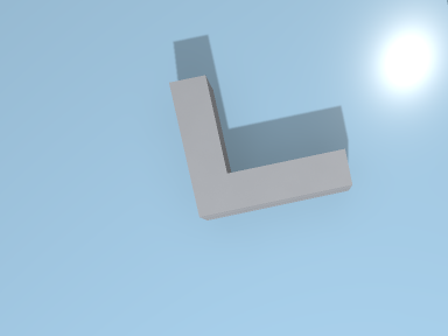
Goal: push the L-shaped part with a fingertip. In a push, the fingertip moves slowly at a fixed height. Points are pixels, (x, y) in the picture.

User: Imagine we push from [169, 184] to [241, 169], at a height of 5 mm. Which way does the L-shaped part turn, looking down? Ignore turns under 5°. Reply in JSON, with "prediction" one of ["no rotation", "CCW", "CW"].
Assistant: {"prediction": "no rotation"}
